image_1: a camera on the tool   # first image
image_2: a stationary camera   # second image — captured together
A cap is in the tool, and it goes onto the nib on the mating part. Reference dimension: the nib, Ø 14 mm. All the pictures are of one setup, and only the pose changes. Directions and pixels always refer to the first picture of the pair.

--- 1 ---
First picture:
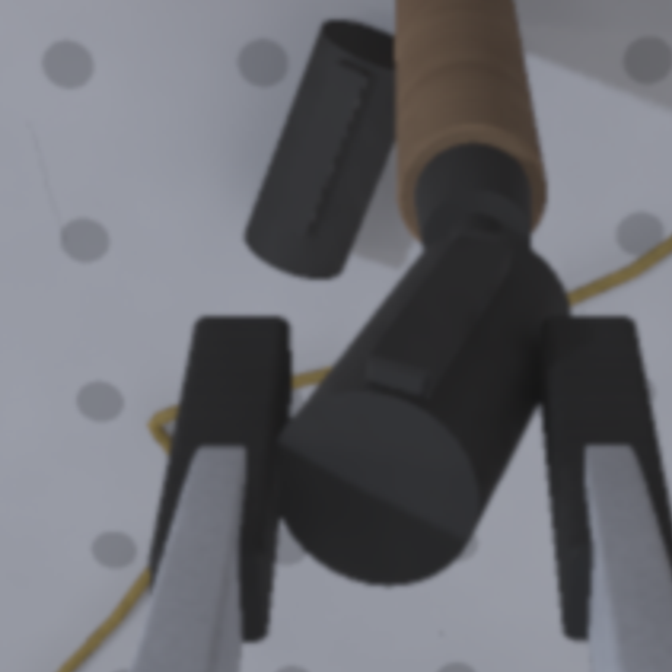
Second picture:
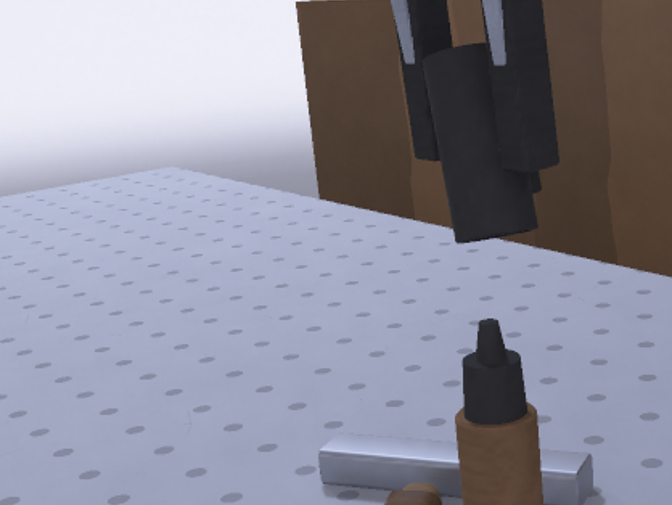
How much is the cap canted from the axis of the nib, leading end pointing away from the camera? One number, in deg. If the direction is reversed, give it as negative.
6.4
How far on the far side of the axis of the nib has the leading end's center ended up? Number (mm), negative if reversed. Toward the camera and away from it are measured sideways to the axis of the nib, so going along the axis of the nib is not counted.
-4.3
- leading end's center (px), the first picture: (485, 314)
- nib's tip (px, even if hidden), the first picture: (480, 274)
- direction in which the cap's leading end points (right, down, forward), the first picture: [0.24, -0.36, 0.90]
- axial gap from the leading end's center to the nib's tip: 17.8 mm

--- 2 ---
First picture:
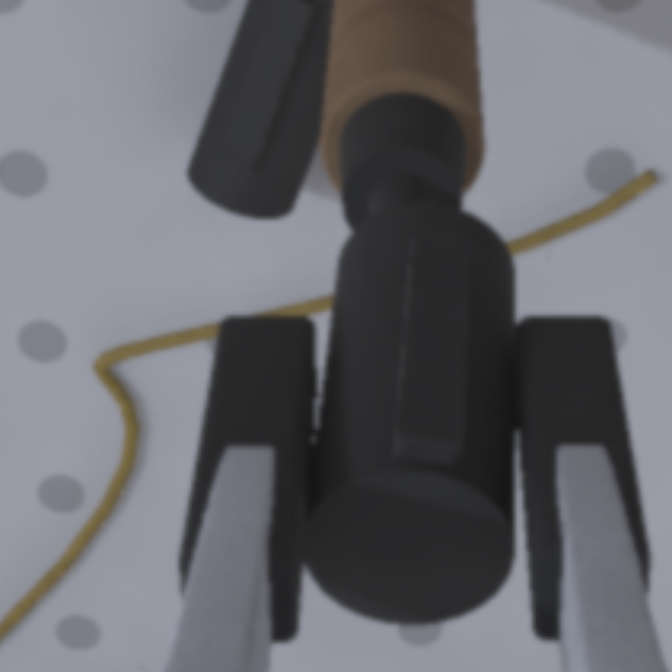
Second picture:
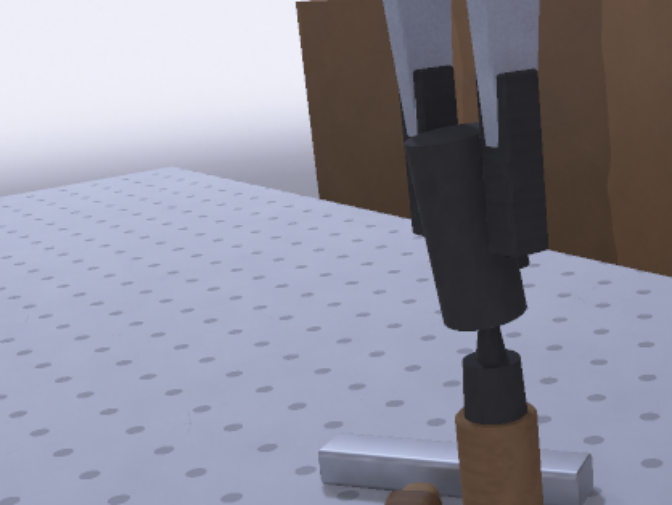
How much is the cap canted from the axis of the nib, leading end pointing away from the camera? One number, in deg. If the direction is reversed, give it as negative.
-6.6
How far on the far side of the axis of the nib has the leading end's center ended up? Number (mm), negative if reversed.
2.4
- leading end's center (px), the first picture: (426, 274)
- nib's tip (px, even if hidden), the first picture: (401, 241)
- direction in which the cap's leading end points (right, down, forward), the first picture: [0.01, -0.60, 0.80]
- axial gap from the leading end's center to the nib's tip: 2.6 mm

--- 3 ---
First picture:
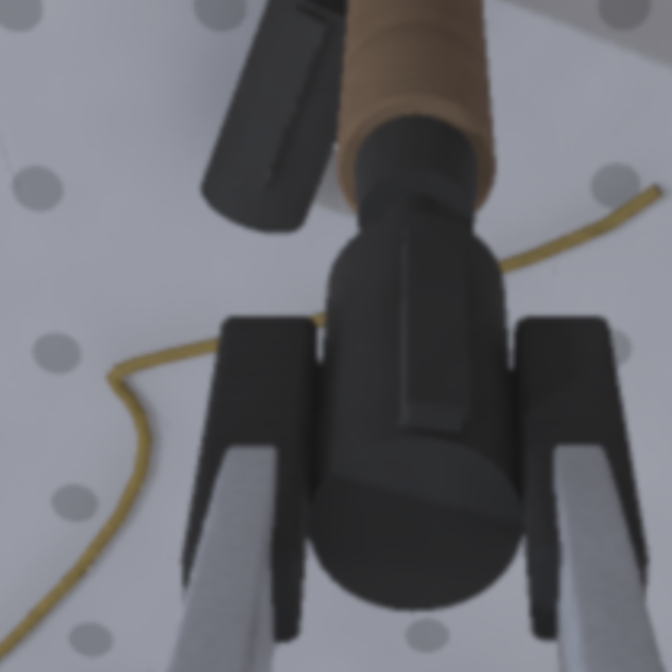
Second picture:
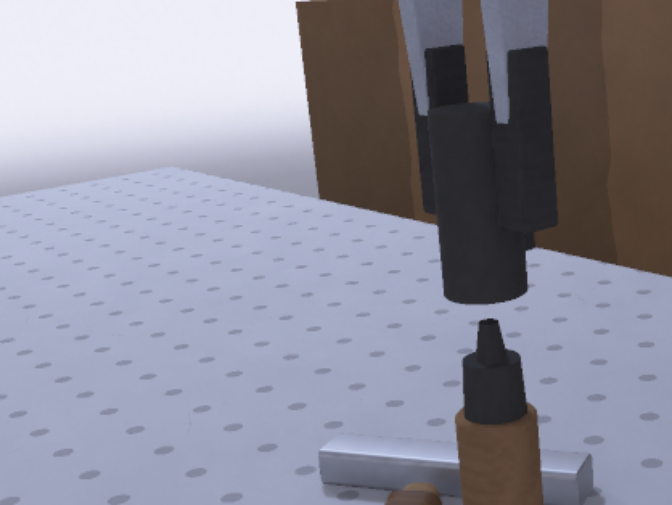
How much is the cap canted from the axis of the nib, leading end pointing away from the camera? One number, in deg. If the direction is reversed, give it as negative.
0.0
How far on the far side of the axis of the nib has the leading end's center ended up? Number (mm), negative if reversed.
0.0
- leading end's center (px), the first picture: (416, 291)
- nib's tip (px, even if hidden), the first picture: (416, 260)
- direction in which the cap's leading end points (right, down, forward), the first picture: [-0.03, -0.50, 0.87]
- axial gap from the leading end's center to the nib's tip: 6.5 mm

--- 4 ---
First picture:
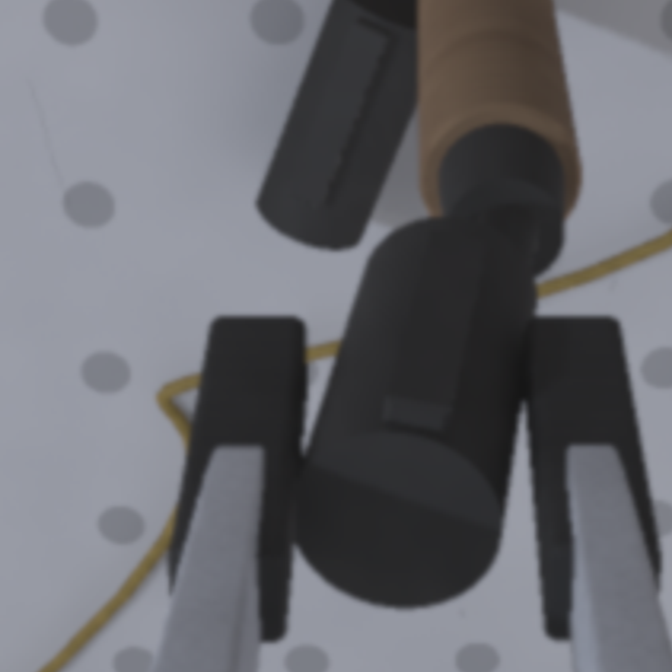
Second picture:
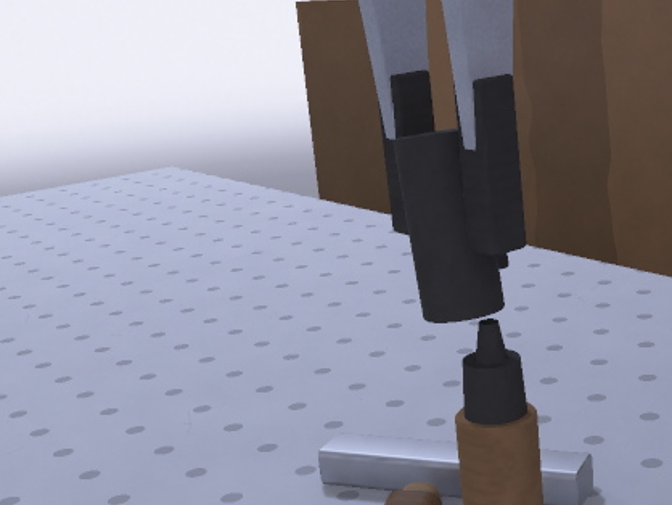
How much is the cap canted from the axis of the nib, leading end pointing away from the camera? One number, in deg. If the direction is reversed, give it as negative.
0.5
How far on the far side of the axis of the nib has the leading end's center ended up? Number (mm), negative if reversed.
1.5
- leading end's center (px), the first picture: (449, 294)
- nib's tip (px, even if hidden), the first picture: (508, 271)
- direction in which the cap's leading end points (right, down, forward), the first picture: [0.10, -0.48, 0.87]
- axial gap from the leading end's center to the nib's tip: 1.3 mm
